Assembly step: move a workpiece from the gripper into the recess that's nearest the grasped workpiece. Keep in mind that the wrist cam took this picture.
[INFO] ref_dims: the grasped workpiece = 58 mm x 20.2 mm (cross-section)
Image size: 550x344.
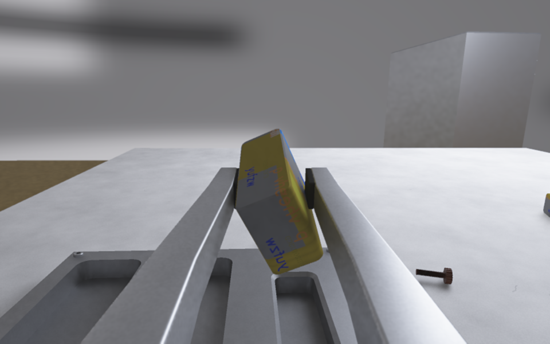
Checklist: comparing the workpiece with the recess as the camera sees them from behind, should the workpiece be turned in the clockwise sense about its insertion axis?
No
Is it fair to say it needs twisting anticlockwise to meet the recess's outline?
Yes
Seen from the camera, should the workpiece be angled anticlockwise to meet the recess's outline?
Yes
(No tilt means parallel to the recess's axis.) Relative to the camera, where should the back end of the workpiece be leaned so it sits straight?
Away from the camera
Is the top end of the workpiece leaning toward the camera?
Yes
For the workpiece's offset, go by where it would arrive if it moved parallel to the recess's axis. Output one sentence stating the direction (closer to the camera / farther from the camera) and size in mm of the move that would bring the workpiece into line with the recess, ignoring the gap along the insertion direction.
Move it 6.6 mm farther from the camera.
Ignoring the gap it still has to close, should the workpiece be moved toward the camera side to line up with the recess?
No
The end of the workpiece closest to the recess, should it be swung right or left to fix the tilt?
It should be swung left.
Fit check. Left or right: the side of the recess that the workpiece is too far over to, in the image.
Left
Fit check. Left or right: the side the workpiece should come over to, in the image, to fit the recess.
Right
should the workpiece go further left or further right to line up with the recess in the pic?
further right
